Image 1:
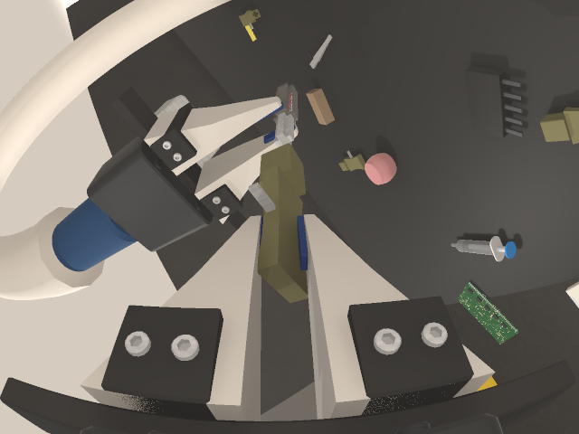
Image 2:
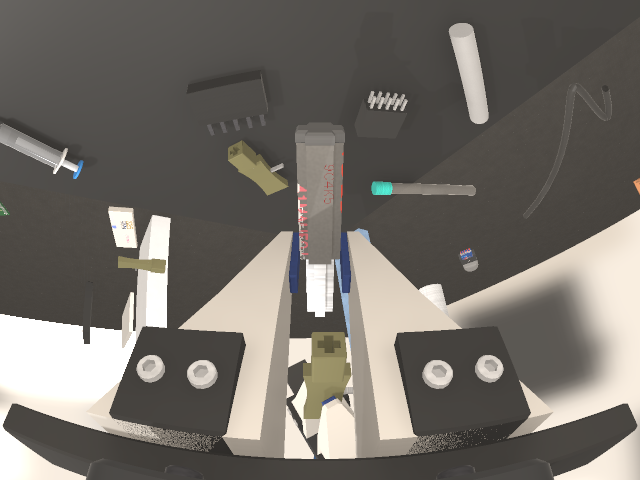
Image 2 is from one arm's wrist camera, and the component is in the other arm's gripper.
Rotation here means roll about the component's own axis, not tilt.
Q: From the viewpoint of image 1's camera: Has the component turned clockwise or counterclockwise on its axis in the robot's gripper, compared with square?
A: counterclockwise
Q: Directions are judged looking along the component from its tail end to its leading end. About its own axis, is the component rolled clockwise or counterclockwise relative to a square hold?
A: counterclockwise
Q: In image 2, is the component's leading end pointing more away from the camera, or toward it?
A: toward
